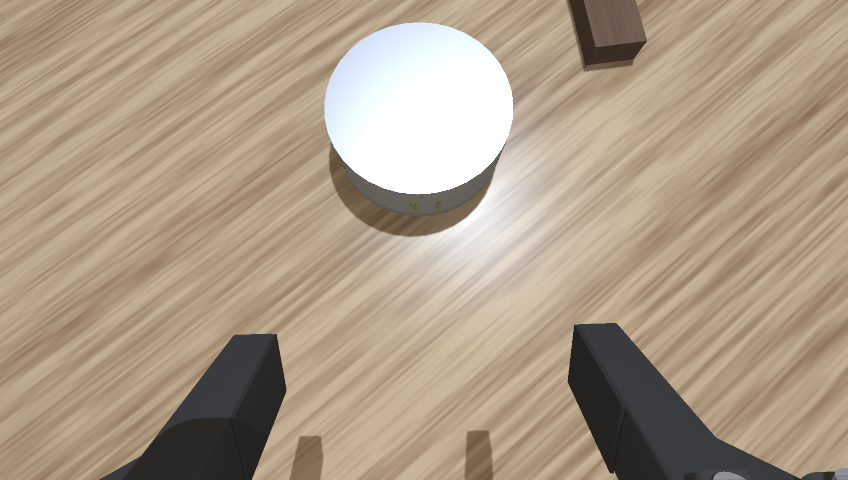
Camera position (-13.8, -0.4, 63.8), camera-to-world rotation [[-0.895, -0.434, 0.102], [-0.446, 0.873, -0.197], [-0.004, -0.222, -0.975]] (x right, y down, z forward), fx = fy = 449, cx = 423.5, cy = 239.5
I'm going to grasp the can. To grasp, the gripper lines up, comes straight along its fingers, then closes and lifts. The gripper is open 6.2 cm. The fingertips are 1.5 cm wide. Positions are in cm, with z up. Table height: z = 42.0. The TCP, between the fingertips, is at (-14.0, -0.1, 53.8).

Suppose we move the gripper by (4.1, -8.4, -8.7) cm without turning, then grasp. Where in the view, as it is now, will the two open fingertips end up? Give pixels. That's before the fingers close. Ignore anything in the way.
(358, 137) and (496, 133)

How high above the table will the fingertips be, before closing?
3.1 cm

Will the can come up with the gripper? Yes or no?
No

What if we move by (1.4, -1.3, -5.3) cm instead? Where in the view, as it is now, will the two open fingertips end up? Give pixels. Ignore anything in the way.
(315, 301) and (498, 295)

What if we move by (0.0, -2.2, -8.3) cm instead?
(373, 303) and (526, 298)

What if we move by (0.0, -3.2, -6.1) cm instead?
(380, 272) and (551, 267)

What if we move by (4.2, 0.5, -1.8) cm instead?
(155, 303) and (392, 296)

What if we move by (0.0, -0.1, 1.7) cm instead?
(255, 362) and (601, 351)

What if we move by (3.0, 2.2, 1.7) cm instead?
(39, 402) and (393, 391)

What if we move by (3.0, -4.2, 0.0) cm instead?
(262, 140) and (520, 132)
